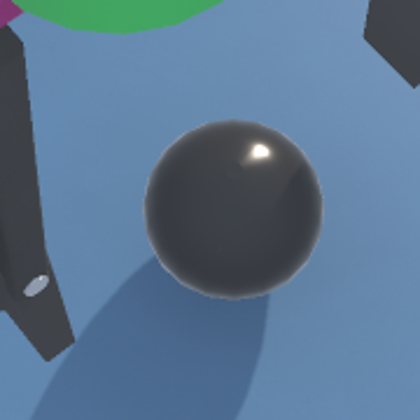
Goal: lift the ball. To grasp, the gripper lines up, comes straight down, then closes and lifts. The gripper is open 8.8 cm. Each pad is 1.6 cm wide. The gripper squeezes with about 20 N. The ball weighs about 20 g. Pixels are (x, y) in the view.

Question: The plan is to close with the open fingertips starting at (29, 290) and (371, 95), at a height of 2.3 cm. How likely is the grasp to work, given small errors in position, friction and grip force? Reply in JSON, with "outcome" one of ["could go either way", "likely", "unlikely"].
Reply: {"outcome": "likely"}
